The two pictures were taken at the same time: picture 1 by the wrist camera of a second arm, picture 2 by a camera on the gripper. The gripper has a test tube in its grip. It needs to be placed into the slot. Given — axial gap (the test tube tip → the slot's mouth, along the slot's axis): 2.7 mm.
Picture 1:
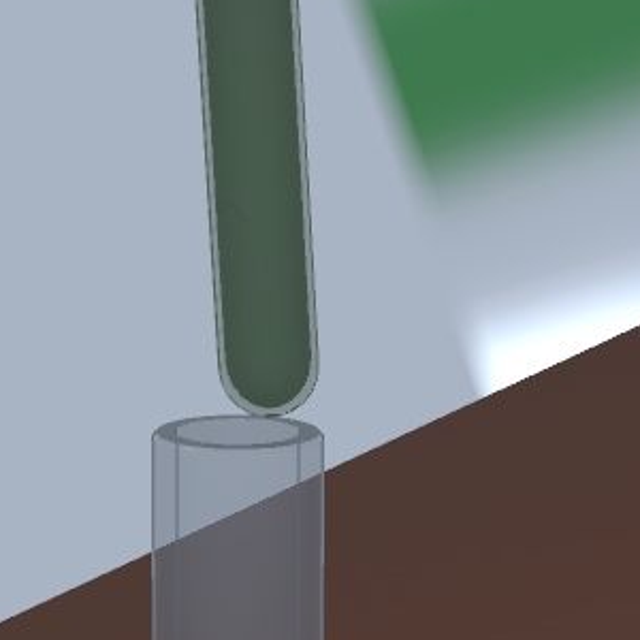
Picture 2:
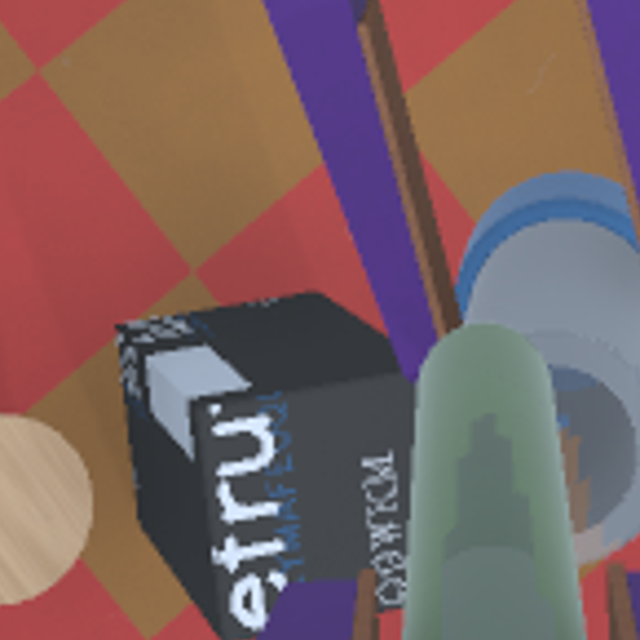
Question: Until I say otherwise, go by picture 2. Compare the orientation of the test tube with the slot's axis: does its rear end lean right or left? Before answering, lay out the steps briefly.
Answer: Tip at [484, 375]
30 mm back along its center line: [489, 508]
If it were straight, that would be at [455, 507]
The difference has a component of 33.7 px right
At about 17.96 px/mm, that's 33.7 / 17.96 = 1.9 mm
Its rear end leans asin(1.9 / 30) = 4° that way, so its tip points left
Final answer: Right
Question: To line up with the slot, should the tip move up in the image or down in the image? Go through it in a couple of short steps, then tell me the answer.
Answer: Tip at [484, 375], slot at [552, 451]
Gap along the axis ≈ 2.7 mm
Pushed straight in, it lands at [486, 365]
Its miss has a component of 84.1 px up in the image
Scale that way ≈ 14.95 px/mm
Offset = 84.1 / 14.95 = 5.6 mm
Final answer: Down
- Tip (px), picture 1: [271, 415]
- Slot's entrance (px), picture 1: [237, 430]
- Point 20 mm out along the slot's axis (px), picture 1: [237, 213]
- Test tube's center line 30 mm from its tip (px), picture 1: [250, 68]
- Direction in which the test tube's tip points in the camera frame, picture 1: [0.06, 1.00, 0.07]
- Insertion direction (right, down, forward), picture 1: [0.00, 1.00, 0.09]
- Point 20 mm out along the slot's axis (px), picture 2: [542, 541]
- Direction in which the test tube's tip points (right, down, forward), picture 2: [0.01, 0.00, 1.00]
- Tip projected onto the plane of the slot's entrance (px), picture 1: [271, 446]
